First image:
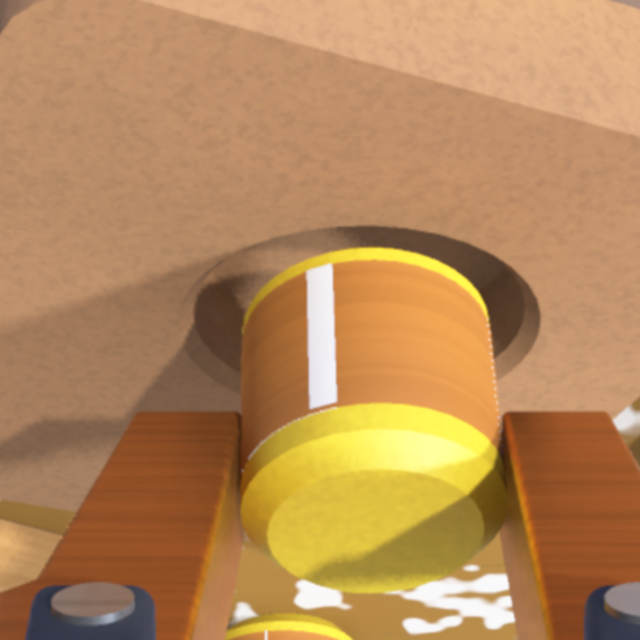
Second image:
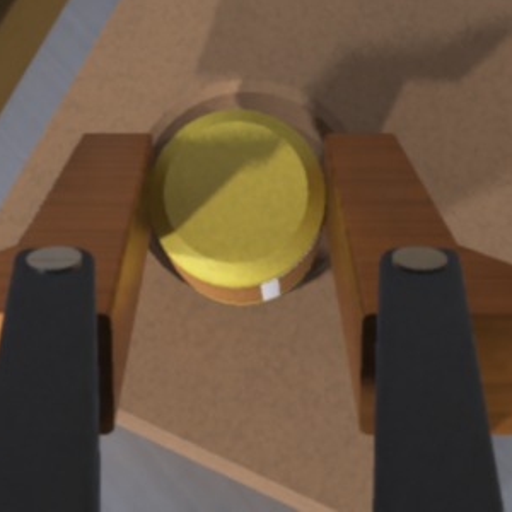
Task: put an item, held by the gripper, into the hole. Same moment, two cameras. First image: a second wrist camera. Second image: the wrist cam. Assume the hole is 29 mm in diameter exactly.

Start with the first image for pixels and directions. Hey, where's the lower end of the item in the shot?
(365, 314)
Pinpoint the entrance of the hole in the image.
(359, 328)
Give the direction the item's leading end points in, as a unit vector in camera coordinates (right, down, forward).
[-0.04, -0.72, 0.69]
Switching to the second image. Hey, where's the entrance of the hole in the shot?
(247, 184)
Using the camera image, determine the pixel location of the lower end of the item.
(243, 226)
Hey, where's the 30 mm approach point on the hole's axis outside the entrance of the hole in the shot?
(243, 84)
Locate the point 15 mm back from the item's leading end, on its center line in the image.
(238, 203)
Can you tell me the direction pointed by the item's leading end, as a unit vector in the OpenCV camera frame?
[0.04, 0.35, 0.94]
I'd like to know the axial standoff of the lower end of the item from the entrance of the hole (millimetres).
2.9 mm
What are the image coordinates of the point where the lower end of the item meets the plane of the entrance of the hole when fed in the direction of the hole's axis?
(244, 234)
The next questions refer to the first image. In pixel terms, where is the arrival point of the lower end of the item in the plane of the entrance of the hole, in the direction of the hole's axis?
(364, 285)
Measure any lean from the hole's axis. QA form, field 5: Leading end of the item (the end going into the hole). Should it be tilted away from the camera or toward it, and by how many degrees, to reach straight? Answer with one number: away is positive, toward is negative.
-9°
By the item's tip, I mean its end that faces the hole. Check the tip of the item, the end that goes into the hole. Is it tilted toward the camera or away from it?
Away from it
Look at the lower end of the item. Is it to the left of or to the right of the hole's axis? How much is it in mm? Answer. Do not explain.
right, 0.5 mm
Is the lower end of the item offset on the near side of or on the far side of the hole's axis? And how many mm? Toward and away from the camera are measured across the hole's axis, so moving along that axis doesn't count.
near side, 7.0 mm
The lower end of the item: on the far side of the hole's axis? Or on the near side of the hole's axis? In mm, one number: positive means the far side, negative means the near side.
-7.0
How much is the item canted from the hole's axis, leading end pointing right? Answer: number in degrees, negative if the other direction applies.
-1
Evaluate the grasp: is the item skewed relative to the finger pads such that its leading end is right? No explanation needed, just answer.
no
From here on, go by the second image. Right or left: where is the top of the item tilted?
left
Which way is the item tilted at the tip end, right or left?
Right
